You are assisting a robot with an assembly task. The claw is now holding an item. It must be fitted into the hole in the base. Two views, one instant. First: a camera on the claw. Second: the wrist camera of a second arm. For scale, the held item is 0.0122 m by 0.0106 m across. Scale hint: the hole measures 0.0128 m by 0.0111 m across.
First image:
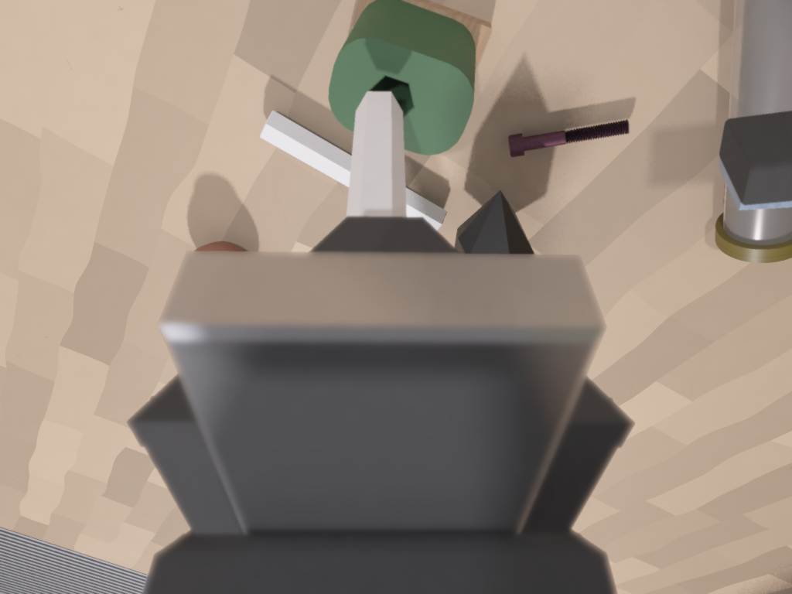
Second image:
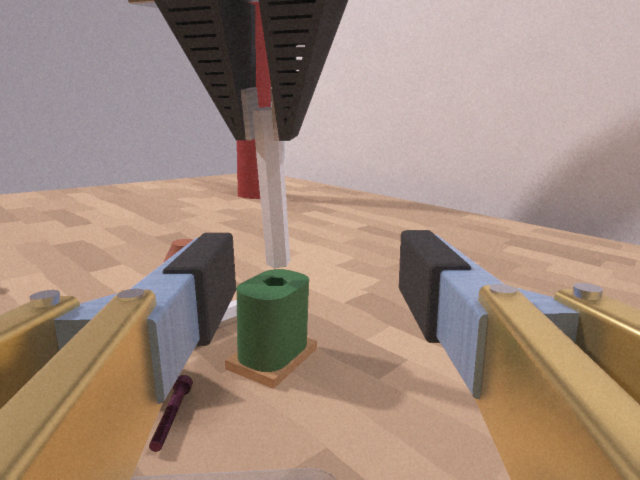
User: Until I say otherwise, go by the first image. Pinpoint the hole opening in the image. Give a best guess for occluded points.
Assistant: (391, 99)
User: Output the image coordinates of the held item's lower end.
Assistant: (379, 110)
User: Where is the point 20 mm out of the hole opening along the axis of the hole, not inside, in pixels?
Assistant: (381, 132)
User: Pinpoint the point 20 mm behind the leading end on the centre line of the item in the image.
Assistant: (378, 150)
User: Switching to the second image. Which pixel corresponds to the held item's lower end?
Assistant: (278, 263)
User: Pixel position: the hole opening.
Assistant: (275, 281)
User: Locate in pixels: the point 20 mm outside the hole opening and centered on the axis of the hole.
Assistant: (276, 243)
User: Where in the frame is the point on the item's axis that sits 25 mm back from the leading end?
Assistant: (274, 216)
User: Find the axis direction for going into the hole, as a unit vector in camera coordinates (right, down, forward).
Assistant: [-0.04, 0.96, 0.29]
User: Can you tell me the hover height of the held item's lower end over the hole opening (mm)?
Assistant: 9.0
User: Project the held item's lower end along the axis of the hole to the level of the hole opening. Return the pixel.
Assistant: (278, 280)
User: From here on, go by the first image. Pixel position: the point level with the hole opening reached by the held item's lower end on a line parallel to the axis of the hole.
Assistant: (384, 96)
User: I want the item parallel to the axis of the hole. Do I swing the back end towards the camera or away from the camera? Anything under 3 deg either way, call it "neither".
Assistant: neither
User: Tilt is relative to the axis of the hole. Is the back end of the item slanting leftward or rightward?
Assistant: It slants rightward.
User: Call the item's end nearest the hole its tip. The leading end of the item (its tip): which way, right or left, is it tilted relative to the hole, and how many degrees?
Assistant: Left, 8°
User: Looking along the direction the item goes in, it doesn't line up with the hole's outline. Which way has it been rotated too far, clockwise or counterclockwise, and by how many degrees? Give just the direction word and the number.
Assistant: counterclockwise 15
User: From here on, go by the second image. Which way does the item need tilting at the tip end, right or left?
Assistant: Left
